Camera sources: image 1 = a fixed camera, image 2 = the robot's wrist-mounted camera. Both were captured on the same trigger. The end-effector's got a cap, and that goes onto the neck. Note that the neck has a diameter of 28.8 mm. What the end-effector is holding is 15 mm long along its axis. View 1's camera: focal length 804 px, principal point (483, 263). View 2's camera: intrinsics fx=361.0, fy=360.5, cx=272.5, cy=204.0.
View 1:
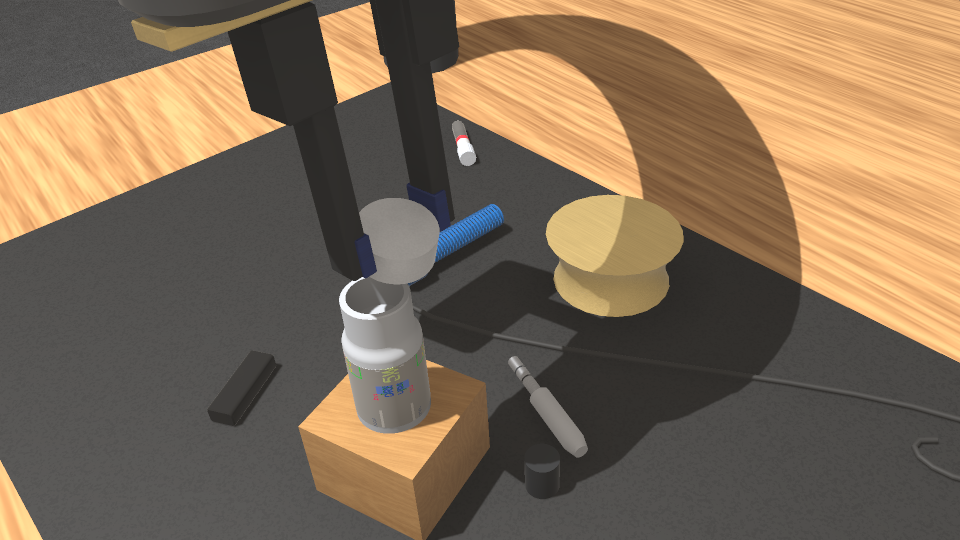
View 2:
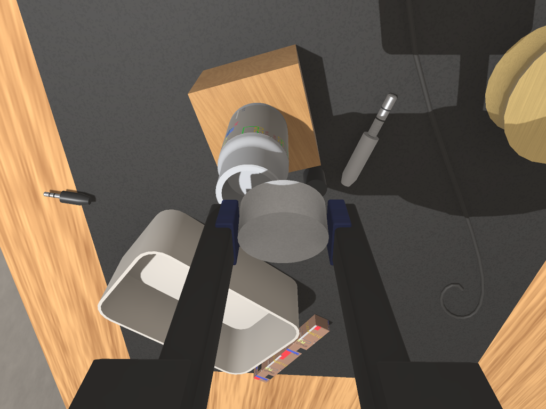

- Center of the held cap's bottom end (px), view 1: (394, 252)
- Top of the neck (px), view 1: (374, 294)
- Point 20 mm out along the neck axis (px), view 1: (367, 255)
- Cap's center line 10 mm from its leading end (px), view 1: (396, 236)
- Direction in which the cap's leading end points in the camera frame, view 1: [-0.15, 0.65, 0.75]
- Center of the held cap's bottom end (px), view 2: (282, 208)
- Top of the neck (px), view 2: (249, 195)
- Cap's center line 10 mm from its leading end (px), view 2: (283, 229)
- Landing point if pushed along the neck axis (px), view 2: (282, 191)
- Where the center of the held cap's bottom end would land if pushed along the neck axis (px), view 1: (398, 276)
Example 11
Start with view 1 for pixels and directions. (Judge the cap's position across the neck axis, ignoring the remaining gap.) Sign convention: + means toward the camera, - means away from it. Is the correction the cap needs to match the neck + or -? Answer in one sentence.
The correction is +.
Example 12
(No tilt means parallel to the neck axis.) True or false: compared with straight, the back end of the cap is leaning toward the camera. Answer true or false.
true
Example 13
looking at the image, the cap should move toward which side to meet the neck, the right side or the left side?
the left side
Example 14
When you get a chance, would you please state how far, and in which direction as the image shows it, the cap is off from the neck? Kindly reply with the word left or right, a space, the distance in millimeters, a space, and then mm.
right 10.5 mm
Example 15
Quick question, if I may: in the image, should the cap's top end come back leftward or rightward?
It should come back 9.2° leftward.
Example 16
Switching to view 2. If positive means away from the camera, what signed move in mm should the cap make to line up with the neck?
+2.9 mm
